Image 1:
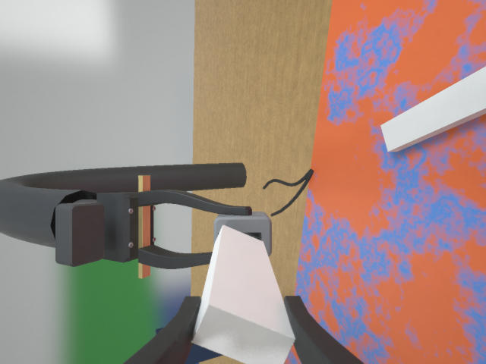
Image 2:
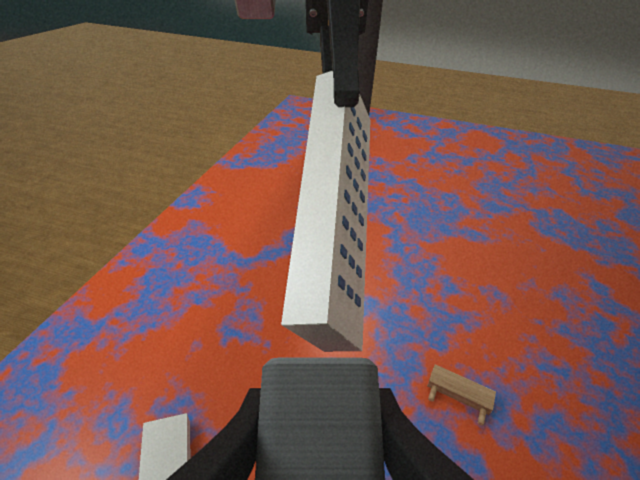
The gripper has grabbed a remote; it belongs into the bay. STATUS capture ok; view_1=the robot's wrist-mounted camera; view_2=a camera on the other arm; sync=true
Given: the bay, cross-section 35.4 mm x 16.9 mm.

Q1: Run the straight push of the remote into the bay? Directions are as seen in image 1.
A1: Not yet. Tilt the remote's back end 5° toward the top of the picture, pivoting on its leading end. Twist it 24° anticlockwise, as seen from its back end. Move the remote 2.5 mm toward the bottom of the picture. Then guide it straight in.
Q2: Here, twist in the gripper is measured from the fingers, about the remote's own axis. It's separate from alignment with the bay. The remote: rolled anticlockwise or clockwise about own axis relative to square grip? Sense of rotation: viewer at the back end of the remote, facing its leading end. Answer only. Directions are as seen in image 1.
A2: clockwise
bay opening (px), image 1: (239, 242)
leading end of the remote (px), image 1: (239, 242)
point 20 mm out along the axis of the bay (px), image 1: (239, 248)
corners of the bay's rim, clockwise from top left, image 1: (217, 232), (261, 232), (261, 253), (217, 253)
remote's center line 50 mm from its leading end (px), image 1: (240, 266)
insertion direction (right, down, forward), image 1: [0.00, 0.00, 1.00]
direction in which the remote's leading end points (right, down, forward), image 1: [-0.03, -0.08, 1.00]
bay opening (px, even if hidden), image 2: (332, 368)
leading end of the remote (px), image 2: (325, 339)
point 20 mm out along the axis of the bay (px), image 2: (331, 310)
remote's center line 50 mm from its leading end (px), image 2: (335, 217)
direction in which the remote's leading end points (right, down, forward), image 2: [-0.09, 0.87, -0.49]
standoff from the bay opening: 9.5 mm
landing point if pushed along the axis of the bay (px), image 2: (325, 368)
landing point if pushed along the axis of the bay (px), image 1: (239, 239)
